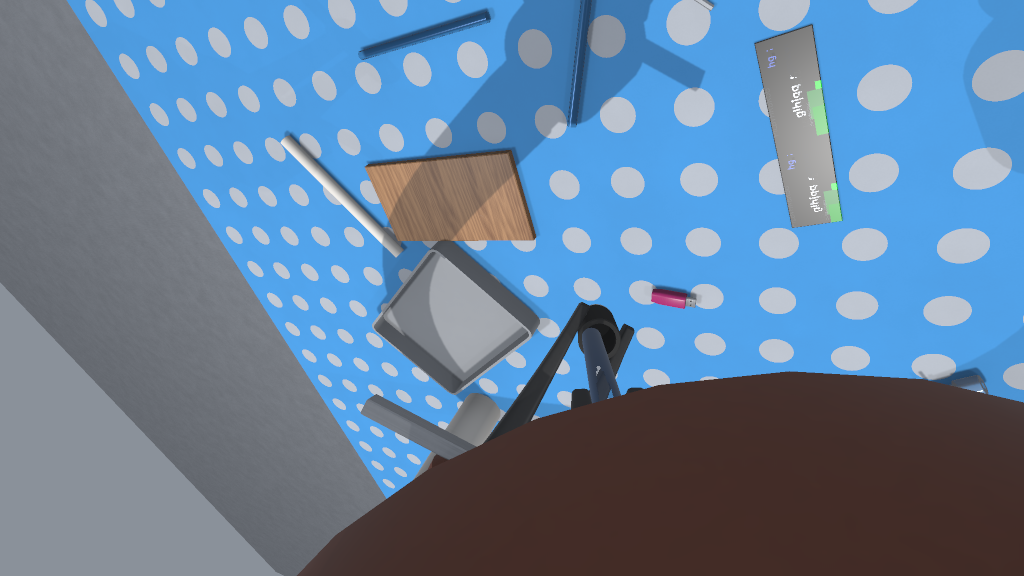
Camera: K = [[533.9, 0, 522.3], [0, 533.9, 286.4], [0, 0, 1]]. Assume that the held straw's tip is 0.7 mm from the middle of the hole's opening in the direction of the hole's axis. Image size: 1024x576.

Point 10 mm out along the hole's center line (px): [600, 346]
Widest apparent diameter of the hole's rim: 33 px
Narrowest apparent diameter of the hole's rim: 32 px
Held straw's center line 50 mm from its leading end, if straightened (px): [597, 381]
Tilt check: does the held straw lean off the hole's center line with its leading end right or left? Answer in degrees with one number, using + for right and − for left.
-1
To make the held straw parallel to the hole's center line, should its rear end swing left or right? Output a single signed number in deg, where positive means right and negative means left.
-1
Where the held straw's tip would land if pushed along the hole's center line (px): [591, 336]
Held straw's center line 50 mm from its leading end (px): [601, 378]
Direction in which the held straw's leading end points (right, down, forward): [0.08, -0.10, 0.99]
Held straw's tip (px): [591, 337]
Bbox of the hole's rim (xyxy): [582, 323, 616, 356]
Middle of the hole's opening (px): [599, 339]
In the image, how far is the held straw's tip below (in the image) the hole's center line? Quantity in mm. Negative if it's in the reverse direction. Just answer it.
-1.0
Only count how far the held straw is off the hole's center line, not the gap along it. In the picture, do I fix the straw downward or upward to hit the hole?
Fix it downward in the picture.
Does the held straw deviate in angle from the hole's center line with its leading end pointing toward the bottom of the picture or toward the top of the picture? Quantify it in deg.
Down, 1°
